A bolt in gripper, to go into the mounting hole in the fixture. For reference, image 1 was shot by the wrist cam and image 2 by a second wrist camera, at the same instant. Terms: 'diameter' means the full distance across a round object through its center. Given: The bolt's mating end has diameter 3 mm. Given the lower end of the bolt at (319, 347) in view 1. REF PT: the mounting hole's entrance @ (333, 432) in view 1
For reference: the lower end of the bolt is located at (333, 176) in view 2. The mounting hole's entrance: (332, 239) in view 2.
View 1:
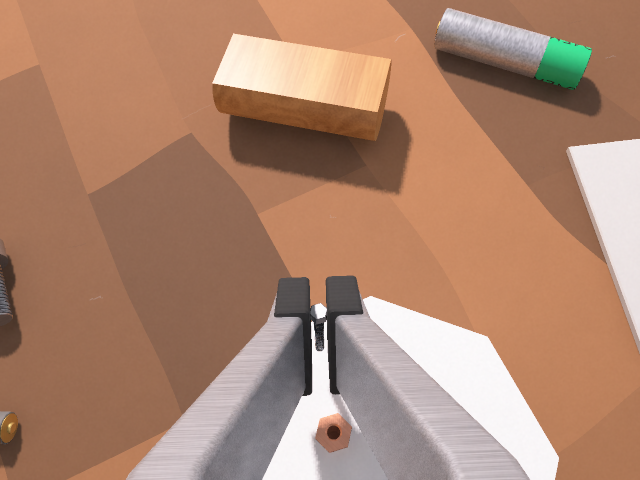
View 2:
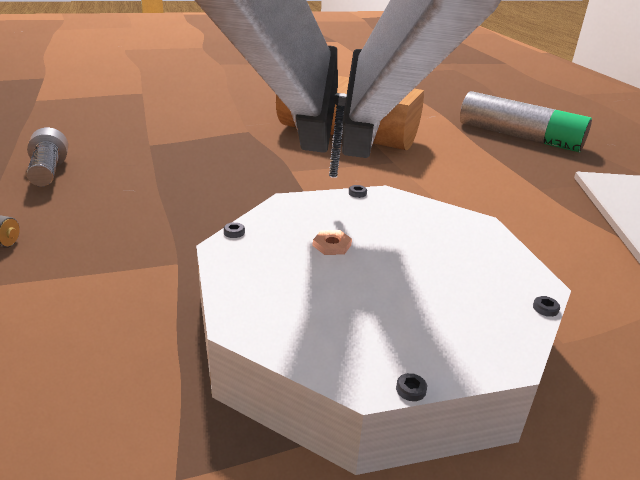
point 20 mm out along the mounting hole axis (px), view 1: (332, 423)
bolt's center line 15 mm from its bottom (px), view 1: (319, 328)
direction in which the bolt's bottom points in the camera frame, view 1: [0.01, 0.54, 0.84]
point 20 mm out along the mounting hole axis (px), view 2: (336, 178)
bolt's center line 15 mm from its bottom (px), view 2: (338, 131)
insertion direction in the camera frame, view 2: [-0.05, 0.85, 0.52]
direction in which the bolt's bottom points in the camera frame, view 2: [-0.10, 0.91, 0.41]
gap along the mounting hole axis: 0.009 m
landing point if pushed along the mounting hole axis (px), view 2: (331, 200)
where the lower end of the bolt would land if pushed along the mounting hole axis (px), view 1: (320, 354)
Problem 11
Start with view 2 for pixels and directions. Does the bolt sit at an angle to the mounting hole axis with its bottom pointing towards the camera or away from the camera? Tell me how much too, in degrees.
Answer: 7 degrees towards
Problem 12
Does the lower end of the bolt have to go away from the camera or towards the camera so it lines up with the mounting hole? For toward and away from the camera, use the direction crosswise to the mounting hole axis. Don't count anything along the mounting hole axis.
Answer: towards
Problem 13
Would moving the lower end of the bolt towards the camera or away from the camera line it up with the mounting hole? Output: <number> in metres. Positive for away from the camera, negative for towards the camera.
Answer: -0.024
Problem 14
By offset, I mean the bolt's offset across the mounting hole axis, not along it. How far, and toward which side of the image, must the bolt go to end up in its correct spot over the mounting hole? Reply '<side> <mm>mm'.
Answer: right 1mm
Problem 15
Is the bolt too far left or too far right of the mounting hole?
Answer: left
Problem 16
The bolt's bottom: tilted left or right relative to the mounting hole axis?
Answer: left
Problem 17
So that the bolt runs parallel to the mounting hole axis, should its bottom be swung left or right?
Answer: right
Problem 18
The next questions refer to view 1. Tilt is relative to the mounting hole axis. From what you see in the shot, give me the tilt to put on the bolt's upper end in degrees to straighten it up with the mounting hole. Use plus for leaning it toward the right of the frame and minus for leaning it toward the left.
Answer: -2°
